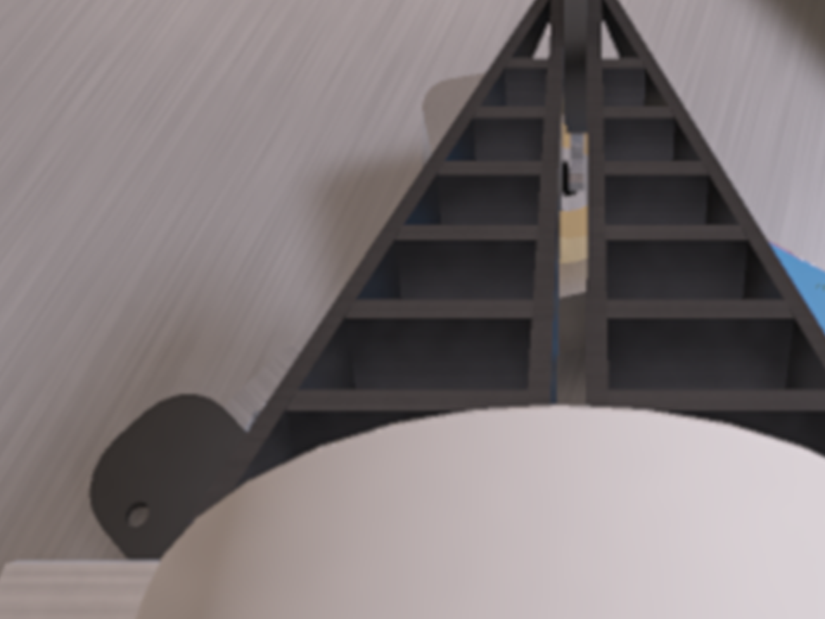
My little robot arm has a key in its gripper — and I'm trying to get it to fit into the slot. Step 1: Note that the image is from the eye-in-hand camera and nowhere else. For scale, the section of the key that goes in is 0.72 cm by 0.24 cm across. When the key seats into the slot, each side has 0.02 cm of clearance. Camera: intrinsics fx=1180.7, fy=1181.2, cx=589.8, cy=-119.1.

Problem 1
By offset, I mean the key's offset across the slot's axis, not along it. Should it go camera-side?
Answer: No.

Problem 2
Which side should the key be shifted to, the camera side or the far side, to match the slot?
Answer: The far side, 10.4 mm.

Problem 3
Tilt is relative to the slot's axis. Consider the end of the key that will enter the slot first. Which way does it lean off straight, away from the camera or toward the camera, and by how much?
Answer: Toward the camera, 16°

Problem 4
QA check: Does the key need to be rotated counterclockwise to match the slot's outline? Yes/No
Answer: Yes

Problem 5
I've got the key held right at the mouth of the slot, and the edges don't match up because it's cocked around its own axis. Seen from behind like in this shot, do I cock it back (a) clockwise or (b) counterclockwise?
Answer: b

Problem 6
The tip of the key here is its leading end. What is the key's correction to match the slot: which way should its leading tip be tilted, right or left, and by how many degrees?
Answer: Left, 9 degrees

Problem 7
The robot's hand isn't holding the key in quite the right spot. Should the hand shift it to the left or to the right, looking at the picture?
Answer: It should shift it to the left.
